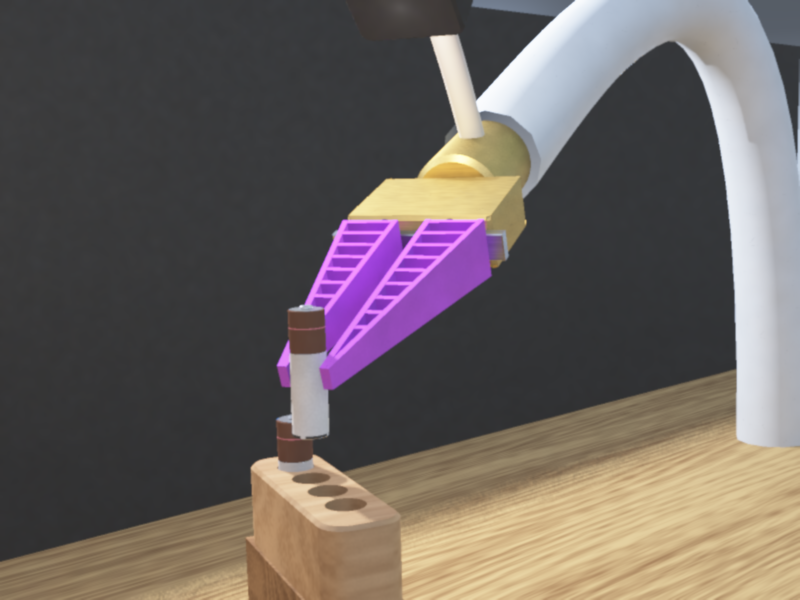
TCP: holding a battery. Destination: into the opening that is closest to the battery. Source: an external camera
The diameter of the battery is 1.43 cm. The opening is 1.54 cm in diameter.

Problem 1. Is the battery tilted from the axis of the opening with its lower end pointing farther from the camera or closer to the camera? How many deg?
0°
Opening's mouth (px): [311, 478]
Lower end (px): [311, 435]
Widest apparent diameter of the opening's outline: 39 px
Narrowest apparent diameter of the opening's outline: 11 px
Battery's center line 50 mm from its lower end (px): [306, 308]
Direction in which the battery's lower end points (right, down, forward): [0.03, 0.99, 0.12]
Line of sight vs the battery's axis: 76°
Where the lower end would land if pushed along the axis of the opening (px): [312, 478]
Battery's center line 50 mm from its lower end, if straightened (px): [306, 308]
